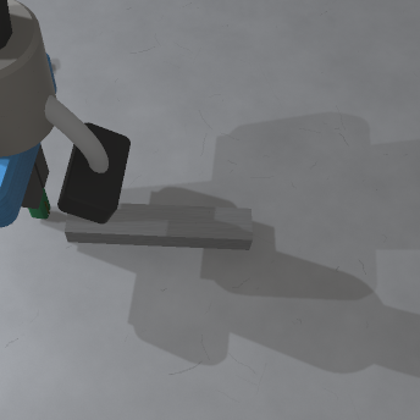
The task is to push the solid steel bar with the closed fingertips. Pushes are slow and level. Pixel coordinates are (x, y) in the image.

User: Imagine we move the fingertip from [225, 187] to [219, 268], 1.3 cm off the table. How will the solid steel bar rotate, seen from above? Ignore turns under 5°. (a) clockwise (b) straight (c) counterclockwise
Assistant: a

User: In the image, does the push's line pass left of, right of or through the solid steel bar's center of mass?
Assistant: Right of it

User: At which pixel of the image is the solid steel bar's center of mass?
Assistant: [158, 225]
